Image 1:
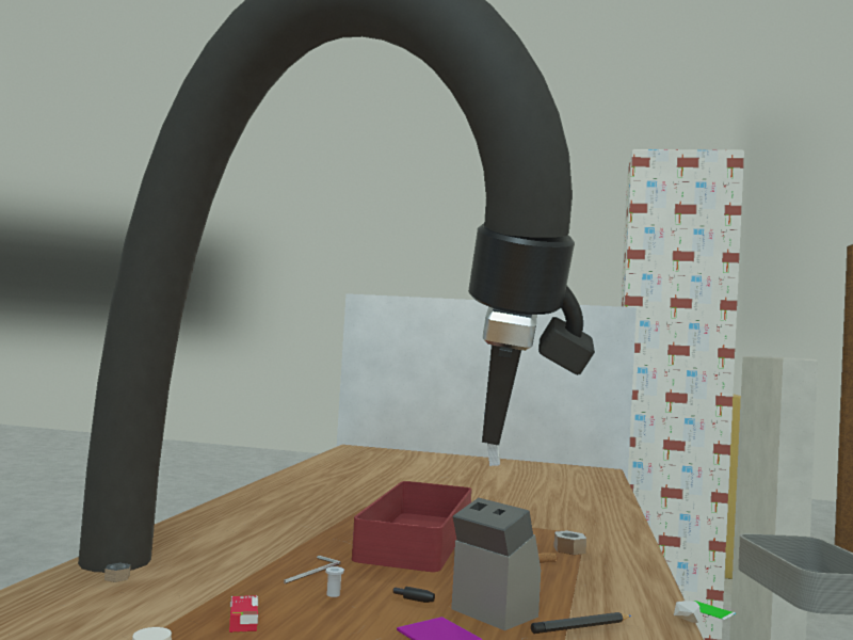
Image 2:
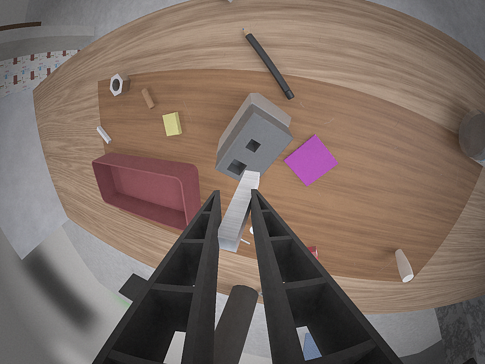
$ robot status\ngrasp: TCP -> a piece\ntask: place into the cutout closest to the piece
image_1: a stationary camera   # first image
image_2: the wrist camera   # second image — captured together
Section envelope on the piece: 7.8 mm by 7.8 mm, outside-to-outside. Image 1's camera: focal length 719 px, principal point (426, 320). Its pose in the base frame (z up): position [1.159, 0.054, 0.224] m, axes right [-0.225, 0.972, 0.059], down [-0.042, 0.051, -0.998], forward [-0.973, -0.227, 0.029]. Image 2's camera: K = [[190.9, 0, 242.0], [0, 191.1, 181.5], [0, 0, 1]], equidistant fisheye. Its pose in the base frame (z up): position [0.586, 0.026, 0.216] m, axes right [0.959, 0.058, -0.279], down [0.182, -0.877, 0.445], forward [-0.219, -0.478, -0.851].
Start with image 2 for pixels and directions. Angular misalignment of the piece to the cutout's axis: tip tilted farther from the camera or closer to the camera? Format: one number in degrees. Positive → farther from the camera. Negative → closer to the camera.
3

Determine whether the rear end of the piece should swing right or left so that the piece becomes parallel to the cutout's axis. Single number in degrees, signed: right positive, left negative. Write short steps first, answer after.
Tip at (252, 177)
30 mm back along its center line: (236, 218)
If it were straight, that would be at (255, 221)
The difference has a component of 19.1 px left
At about 2.41 px/mm, that's 19.1 / 2.41 = 7.9 mm
Its rear end leans asin(7.9 / 30) = 15° that way, so its tip points right
Answer: 15

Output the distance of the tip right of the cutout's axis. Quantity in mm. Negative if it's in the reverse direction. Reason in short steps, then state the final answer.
Tip at (252, 177), cutout at (253, 145)
Gap along the axis ≈ 40.9 mm
Pushed straight in, it lands at (249, 142)
Its miss has a component of 3.3 px left
Scale that way ≈ 1.4 px/mm
Offset = 3.3 / 1.4 = 2.4 mm
Answer: -2.4

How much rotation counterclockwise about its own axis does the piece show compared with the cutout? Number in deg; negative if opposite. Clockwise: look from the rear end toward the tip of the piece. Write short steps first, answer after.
Across its tip, its midline runs from (245, 176) to (259, 178)
Matched to the cutout, that would run from (246, 173) to (258, 181)
So it's rolled about 33° counterclockwise
Answer: 33

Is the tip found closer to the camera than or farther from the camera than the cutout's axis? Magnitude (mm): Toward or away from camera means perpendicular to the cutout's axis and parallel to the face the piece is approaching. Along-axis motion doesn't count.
3.1 mm closer

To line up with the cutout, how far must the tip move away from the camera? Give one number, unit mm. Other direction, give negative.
3.1
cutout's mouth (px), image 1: (499, 511)
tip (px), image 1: (495, 464)
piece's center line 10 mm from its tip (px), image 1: (493, 452)
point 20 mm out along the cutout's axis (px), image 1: (495, 489)
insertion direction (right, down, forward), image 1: [0.18, 0.96, 0.22]
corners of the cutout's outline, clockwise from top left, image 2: (251, 138), (261, 144), (254, 152), (245, 147)
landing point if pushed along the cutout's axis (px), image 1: (502, 509)

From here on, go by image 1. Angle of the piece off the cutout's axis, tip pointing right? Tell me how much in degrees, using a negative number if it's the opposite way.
-3

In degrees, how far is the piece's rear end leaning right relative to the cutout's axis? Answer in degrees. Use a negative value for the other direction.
3

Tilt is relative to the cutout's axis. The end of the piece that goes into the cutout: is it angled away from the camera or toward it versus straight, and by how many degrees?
Toward the camera, 15°

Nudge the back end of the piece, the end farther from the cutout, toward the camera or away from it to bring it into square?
Toward the camera
